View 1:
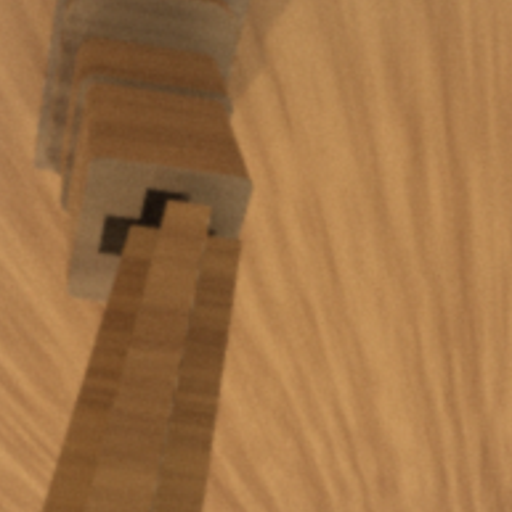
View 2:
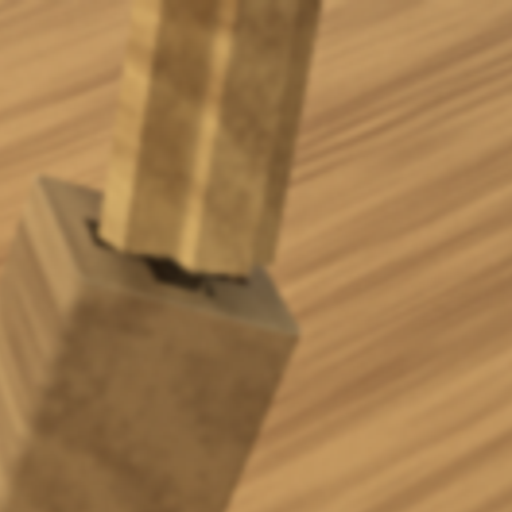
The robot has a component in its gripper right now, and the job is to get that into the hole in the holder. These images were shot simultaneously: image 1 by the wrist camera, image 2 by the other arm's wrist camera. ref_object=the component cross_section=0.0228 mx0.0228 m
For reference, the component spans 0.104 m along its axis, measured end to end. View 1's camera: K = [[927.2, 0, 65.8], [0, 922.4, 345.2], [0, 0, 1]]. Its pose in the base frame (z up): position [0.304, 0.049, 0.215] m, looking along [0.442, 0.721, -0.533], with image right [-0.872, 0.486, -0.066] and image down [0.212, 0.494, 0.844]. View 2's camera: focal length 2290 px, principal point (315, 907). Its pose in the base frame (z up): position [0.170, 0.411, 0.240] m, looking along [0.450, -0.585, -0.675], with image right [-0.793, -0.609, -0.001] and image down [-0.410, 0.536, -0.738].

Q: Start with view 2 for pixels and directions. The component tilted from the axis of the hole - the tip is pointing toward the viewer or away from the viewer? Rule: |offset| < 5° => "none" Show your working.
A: If it were straight, the component would be seen about 70° from end-on
It's seen about 79° from end-on
Its tail end leans 79 - 70 = 9° away from the viewer, so its tip points toward the viewer
Answer: toward
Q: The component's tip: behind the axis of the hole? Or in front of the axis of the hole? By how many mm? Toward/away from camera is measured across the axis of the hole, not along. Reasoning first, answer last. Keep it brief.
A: View 2: tip at (186, 250), hole at (167, 252)
View 1: tip at (184, 250), hole at (156, 241)
Let g be the gap along the axis, d the offset away from view 2's camera, and s the offset to the right in view 2
s ≈ 2.4 mm
In view 2 it looks 1.2 mm out along the axis: 0.94 g + 0.34 d = 1.2
In view 1 it looks 5.4 mm across the axis (right is positive): -0.76 d + 0.65 s = 5.4
Solving: g = 3.1 mm, d = -5.1 mm
Answer: 5.1 mm in front
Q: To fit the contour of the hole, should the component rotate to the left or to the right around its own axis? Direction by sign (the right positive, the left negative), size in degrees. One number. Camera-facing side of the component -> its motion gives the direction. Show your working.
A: Across its tip, its midline runs from (110, 243) to (260, 257)
Matched to the hole, that would run from (106, 240) to (264, 260)
So it's rolled about 7° to the right
Answer: -7
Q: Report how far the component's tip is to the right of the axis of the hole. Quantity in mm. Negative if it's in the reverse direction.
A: 2.4
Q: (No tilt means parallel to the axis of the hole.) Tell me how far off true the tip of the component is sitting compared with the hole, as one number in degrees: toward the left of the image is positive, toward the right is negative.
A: -11°
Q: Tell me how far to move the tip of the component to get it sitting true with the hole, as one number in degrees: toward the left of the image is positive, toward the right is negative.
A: 11°
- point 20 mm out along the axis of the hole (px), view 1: (164, 291)
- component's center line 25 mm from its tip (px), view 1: (167, 324)
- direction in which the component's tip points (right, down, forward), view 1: [0.22, -0.64, 0.74]
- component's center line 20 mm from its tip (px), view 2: (211, 101)
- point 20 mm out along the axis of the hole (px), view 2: (217, 118)
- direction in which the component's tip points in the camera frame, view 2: [-0.19, 0.87, 0.45]
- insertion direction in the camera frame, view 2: [-0.37, 0.75, 0.54]
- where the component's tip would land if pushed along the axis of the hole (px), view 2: (179, 270)
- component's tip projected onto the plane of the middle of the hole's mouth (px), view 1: (182, 243)
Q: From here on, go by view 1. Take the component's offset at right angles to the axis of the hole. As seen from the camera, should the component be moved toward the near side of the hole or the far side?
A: near
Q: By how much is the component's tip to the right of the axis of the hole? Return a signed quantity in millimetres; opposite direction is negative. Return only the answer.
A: 5.3
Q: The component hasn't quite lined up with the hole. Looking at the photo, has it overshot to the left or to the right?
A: It has overshot to the right.
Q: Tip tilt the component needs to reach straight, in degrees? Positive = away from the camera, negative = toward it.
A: +3°
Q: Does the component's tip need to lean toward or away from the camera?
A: It needs to lean away from the camera.
